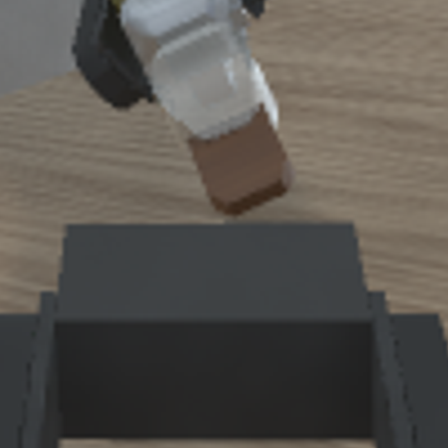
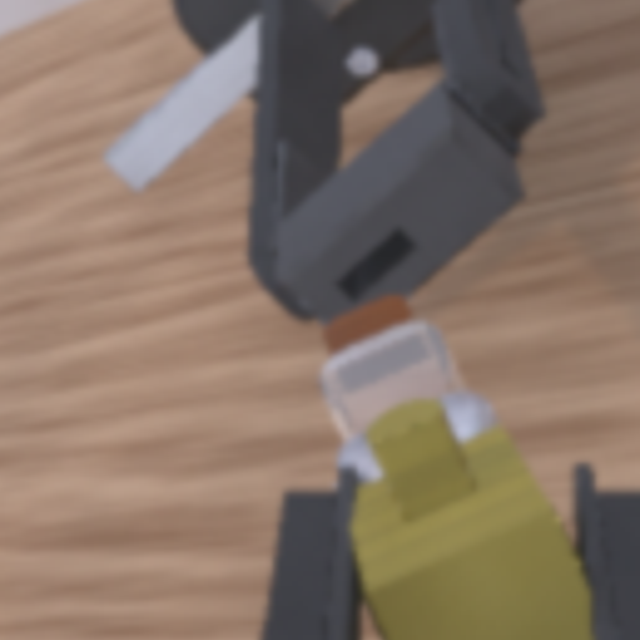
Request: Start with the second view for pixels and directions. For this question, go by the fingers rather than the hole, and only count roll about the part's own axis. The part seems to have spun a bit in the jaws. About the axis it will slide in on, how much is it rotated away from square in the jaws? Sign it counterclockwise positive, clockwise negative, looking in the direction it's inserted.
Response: 21°
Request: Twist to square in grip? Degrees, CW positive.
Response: +21°
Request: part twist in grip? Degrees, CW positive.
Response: -21°
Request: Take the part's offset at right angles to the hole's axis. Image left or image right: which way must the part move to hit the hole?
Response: Image right
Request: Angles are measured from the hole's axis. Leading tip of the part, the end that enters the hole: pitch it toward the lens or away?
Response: Toward the lens
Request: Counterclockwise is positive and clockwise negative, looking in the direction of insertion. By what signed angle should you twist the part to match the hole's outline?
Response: +21°
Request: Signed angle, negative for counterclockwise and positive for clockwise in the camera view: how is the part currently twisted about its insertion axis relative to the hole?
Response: 21°
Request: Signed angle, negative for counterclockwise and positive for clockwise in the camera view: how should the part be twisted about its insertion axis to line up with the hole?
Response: -21°
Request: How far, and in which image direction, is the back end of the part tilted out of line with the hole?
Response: 7° to the right
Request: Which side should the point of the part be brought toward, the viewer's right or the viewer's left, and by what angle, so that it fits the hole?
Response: The viewer's right, 7°
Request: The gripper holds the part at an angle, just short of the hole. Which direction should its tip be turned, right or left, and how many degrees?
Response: Right, 7 degrees
